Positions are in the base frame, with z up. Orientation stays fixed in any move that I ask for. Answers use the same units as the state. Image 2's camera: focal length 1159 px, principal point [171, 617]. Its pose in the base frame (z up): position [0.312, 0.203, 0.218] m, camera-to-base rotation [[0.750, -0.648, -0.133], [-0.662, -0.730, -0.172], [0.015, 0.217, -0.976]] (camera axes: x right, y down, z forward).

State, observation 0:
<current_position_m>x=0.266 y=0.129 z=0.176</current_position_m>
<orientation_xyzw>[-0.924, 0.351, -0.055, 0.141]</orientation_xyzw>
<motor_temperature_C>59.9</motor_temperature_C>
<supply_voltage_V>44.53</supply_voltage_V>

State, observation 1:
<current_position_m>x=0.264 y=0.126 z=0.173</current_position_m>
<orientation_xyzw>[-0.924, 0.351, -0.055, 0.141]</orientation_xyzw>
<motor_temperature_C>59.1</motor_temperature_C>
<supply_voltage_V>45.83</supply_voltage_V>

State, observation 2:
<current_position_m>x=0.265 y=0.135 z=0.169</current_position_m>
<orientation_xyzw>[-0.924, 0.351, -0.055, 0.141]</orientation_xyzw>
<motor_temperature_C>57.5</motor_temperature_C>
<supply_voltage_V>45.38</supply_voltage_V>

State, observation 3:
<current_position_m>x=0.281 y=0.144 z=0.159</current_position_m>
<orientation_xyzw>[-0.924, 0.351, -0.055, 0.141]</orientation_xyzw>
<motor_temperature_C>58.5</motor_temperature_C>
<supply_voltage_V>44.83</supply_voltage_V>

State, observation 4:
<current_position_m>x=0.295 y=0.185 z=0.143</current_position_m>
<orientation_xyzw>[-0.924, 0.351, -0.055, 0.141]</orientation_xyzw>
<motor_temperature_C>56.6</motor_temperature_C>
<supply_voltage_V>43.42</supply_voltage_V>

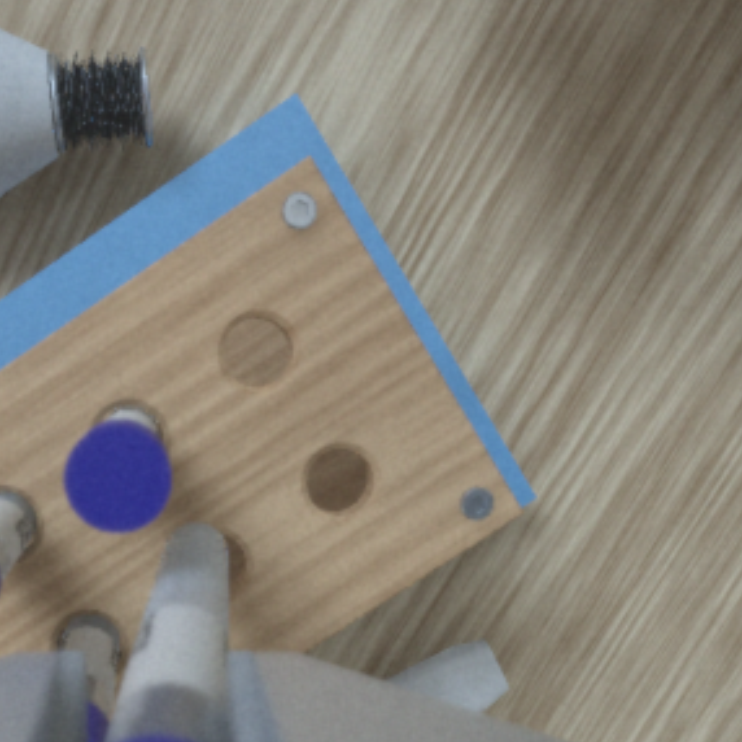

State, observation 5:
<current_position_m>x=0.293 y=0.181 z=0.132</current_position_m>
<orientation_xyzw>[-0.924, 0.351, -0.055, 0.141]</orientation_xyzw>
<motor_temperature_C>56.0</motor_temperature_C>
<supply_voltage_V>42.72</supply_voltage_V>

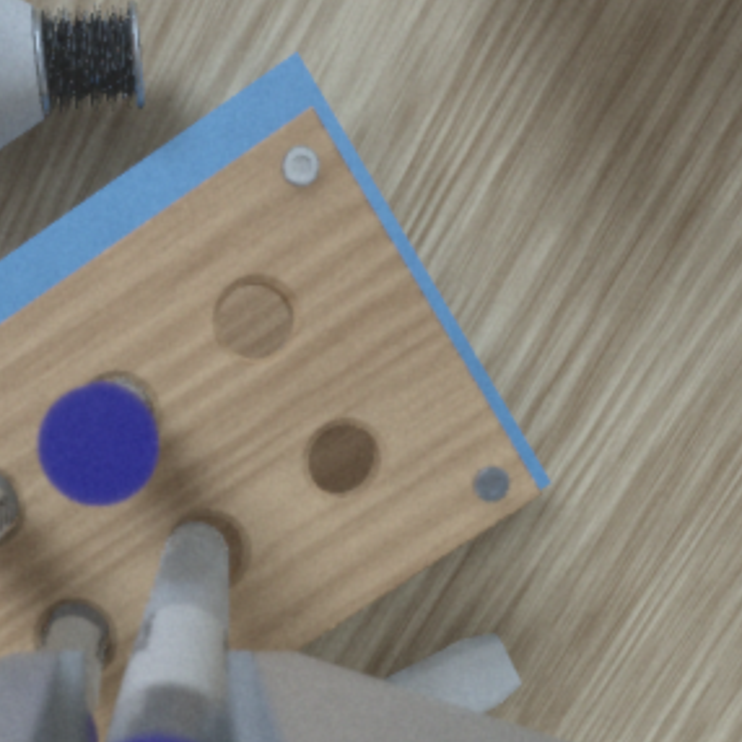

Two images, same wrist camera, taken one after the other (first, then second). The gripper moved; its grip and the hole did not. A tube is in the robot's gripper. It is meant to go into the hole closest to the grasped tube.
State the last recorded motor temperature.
56.0 C
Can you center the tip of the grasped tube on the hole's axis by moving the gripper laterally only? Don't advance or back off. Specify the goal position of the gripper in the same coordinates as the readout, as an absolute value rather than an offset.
x=0.294 y=0.180 z=0.132
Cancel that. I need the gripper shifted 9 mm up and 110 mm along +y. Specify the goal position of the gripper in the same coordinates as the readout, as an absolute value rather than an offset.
x=0.293 y=0.291 z=0.141
